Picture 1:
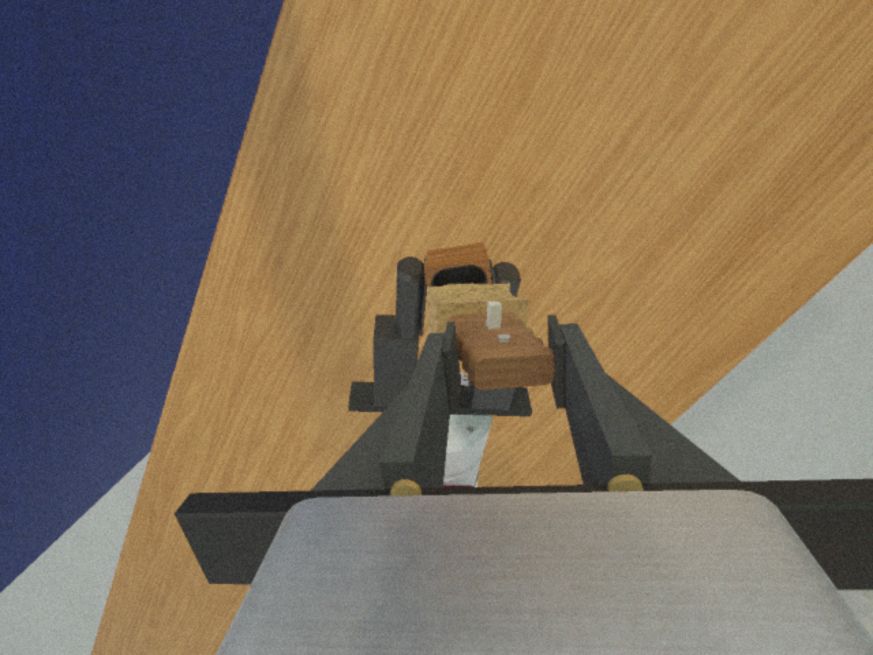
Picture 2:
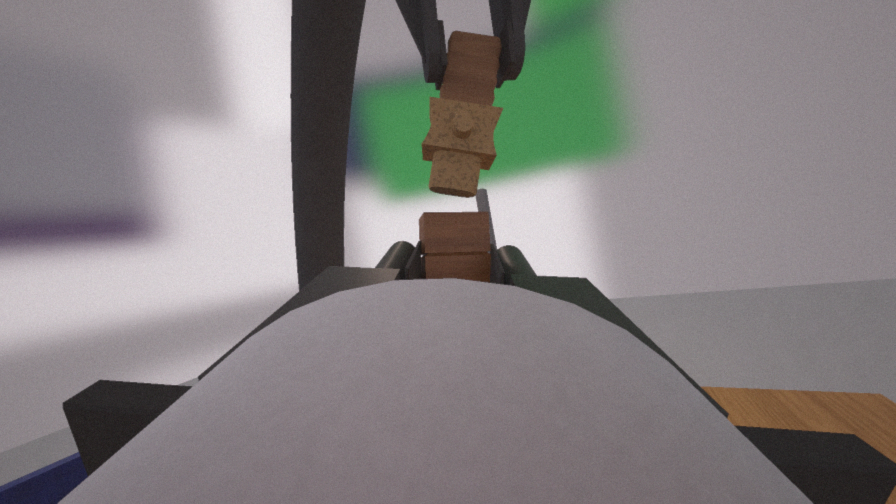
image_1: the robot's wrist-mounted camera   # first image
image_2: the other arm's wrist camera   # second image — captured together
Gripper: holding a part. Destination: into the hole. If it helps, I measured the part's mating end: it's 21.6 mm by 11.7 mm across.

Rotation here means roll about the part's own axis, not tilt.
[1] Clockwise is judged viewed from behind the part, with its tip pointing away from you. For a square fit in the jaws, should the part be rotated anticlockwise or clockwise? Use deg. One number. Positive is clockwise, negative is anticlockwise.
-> -7

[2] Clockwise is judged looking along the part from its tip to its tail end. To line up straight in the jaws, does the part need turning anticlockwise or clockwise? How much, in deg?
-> 7 degrees clockwise

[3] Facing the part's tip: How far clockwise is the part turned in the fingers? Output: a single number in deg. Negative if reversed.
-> -7
